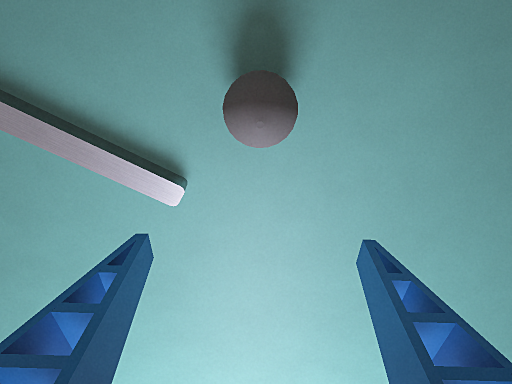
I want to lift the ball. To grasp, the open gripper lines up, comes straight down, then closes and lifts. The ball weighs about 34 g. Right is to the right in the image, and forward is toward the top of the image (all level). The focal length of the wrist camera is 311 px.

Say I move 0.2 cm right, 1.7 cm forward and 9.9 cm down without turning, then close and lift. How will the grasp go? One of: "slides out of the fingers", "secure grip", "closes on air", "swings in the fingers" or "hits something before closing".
secure grip

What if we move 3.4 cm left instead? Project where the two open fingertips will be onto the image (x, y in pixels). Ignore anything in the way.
(65, 244) and (272, 250)

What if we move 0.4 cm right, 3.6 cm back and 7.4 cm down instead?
(200, 206) and (326, 210)

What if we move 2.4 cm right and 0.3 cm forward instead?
(210, 240) and (421, 246)

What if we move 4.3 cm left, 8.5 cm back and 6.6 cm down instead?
(141, 266) and (255, 269)
